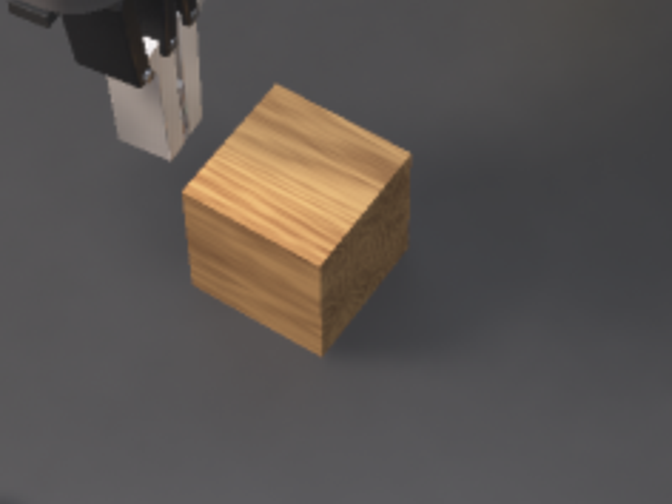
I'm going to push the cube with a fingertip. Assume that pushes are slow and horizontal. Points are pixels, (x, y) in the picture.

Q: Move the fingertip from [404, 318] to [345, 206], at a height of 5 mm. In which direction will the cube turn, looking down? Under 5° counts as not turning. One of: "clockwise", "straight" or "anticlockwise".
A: anticlockwise
